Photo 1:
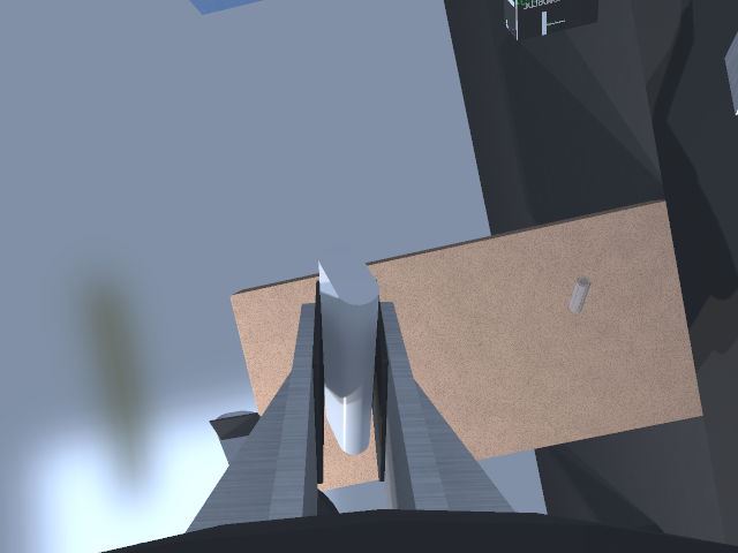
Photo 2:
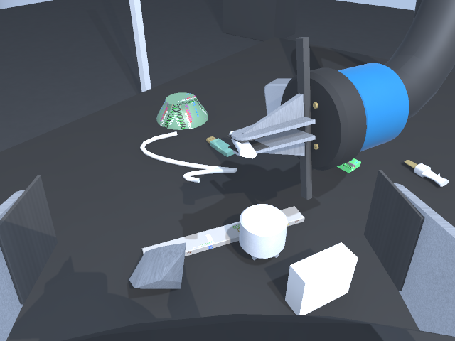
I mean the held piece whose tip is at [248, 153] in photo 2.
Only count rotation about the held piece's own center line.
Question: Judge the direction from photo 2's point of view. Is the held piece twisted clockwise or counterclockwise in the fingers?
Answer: Clockwise

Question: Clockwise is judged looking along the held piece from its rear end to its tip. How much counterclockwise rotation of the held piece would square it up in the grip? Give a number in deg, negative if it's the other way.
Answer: -22

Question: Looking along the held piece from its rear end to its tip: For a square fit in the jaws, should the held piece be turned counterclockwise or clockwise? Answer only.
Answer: Clockwise

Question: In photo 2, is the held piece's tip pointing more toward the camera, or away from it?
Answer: Toward
